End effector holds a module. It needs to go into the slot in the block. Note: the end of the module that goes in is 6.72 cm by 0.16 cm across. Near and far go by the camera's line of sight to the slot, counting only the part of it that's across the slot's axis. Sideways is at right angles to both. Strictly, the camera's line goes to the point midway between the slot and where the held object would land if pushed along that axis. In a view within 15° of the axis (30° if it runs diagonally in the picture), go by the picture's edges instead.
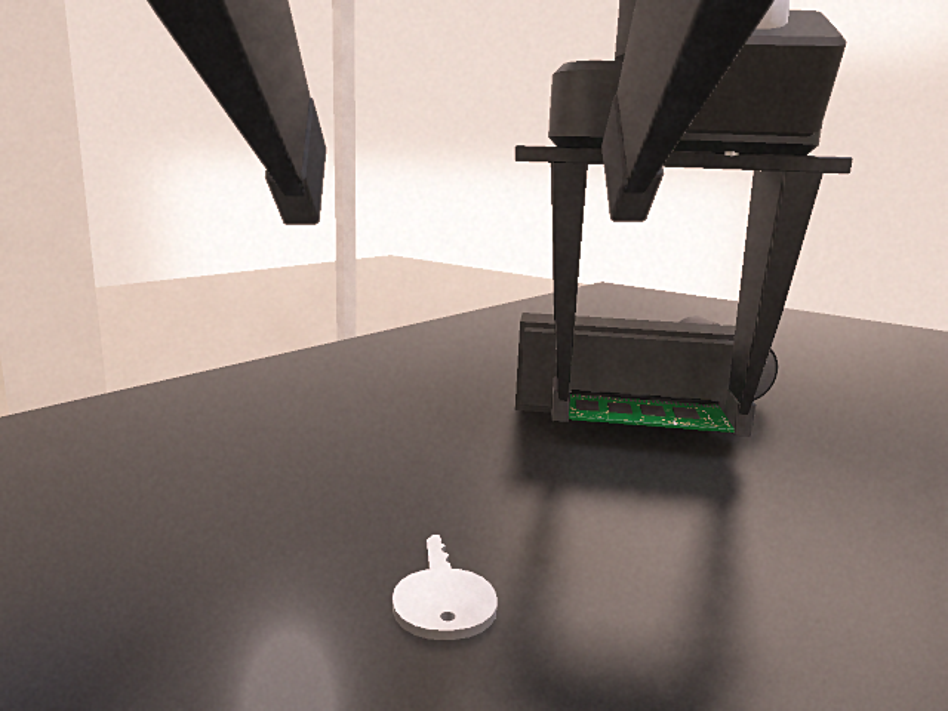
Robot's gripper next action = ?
It's lined up and straight, so push it straight in.
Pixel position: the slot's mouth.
(641, 398)
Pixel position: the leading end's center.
(642, 401)
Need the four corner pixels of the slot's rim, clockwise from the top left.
(567, 390), (718, 401), (717, 407), (566, 395)
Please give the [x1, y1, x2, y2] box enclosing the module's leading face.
[571, 394, 716, 408]
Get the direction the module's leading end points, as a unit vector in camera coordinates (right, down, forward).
[0.13, -0.26, 0.96]
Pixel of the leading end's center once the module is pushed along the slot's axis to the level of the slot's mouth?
(641, 399)
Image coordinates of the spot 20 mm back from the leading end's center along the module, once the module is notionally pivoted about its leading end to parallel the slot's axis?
(647, 416)
